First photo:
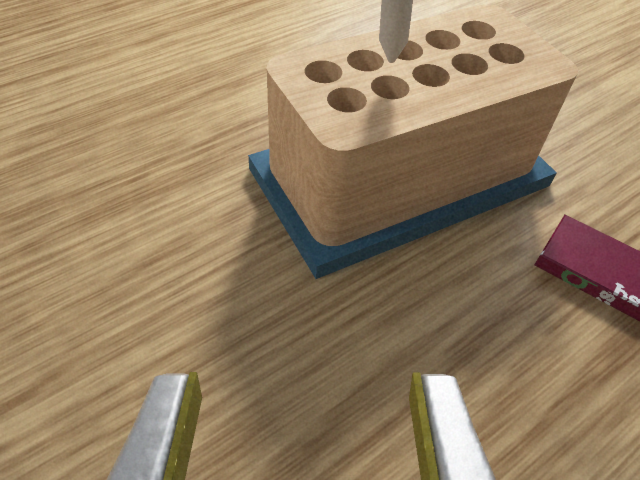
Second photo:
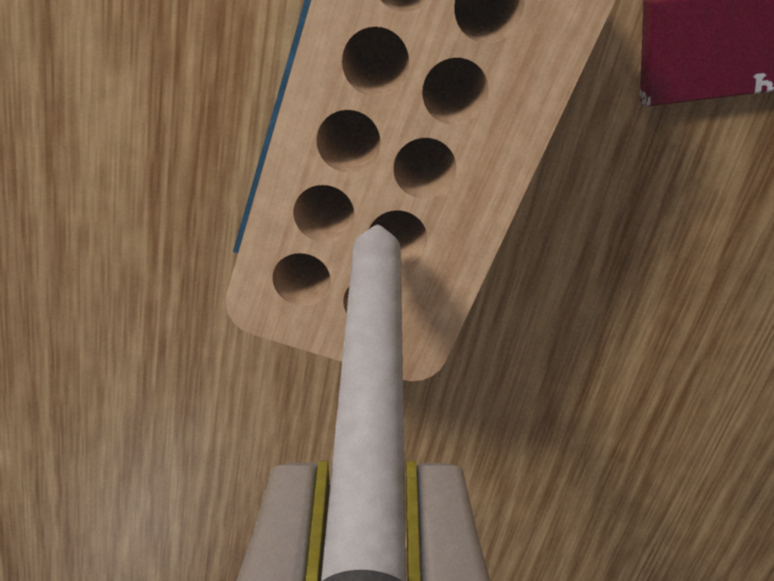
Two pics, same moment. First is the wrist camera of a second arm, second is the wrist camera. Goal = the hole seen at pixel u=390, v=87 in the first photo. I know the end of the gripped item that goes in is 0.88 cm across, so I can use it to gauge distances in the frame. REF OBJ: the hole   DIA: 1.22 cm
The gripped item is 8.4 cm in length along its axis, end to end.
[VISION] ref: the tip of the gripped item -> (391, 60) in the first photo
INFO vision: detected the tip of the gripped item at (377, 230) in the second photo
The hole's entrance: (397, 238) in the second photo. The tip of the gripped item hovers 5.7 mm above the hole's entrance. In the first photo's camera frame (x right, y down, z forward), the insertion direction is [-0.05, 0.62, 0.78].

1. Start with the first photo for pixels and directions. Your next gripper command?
Swing the gripped item's back end 3.4° to the right and 5.1° away from the viewer, pivoting on its tip. Shift the gripped item 5.6 mm toward the viewer. Then guide it straight in.
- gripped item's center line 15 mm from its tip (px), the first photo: (395, 18)
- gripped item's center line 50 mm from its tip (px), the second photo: (370, 408)
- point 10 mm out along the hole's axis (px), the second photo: (397, 259)
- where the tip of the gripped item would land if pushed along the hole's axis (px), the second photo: (378, 219)
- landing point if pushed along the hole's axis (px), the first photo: (388, 76)
